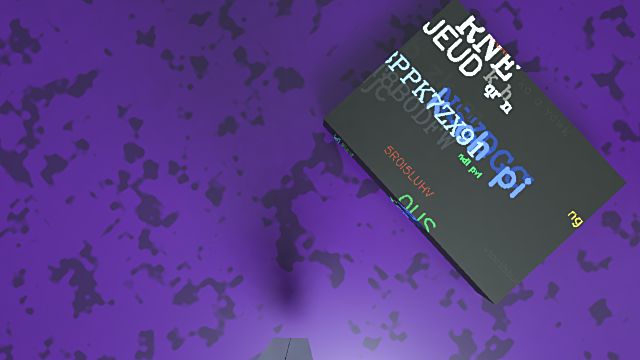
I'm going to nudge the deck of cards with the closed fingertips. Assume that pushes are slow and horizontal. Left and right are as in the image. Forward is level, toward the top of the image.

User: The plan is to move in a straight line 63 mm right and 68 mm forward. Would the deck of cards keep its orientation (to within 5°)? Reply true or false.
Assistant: true
